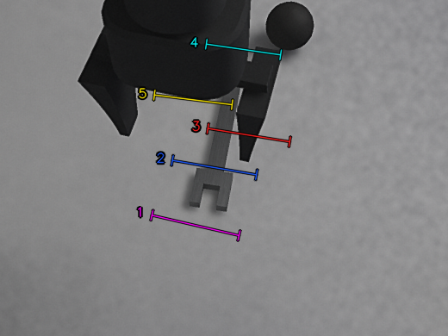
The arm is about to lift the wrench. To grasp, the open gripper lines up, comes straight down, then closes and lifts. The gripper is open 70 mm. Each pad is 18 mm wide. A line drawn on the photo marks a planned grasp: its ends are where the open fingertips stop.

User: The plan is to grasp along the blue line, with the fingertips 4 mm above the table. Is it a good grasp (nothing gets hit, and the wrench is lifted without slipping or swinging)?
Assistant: Yes.
